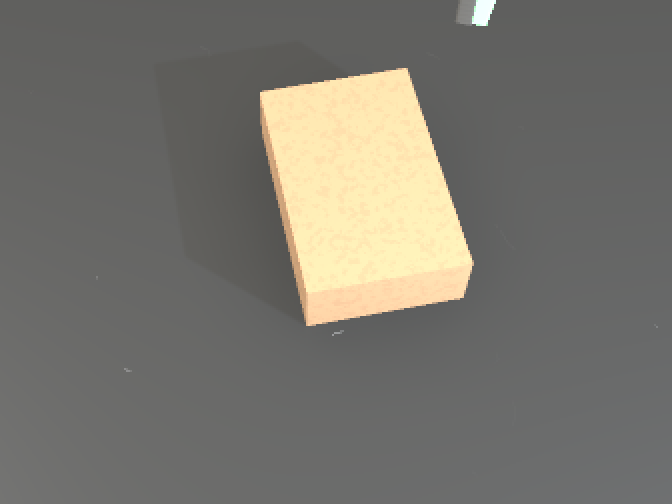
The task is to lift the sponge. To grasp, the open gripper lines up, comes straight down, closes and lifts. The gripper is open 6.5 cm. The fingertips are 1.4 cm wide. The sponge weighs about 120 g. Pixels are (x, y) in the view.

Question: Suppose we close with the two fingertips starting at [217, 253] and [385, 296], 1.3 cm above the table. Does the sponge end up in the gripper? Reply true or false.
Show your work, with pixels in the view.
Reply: Way in: a finger hits the sponge at [404, 276].
Answer: false
